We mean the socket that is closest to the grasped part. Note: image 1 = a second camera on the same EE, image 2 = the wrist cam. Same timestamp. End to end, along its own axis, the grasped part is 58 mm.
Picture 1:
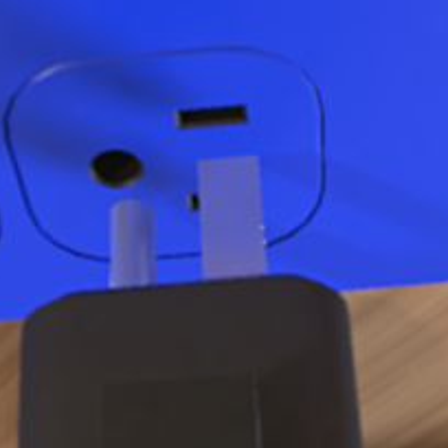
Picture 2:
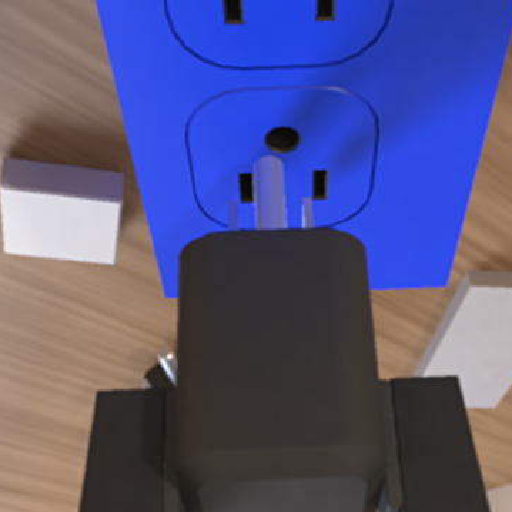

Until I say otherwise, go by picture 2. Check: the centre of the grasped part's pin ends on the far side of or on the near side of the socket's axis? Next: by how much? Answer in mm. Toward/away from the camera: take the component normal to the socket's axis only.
far side, 1.4 mm
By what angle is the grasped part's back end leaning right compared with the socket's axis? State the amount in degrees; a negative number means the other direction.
0
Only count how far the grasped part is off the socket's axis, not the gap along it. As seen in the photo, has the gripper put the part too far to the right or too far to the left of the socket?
It has put it too far to the left.
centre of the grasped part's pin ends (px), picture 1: (185, 205)
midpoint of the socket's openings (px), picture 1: (169, 164)
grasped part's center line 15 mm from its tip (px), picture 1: (190, 317)
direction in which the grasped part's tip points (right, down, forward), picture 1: [-0.05, -0.89, 0.44]
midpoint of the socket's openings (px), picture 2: (283, 165)
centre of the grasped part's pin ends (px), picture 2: (269, 189)
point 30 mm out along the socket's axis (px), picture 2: (291, 315)
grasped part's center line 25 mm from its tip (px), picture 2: (274, 314)
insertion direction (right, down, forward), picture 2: [-0.05, -0.89, 0.44]
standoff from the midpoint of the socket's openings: 3.8 mm
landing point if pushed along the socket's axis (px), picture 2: (268, 172)
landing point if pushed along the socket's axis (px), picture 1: (184, 179)
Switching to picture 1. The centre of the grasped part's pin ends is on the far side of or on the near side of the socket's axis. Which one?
far side
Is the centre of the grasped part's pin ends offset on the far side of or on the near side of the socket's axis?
far side
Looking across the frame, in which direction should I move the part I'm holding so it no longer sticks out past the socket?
To the left.
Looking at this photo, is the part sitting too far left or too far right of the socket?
It's sitting too far right.
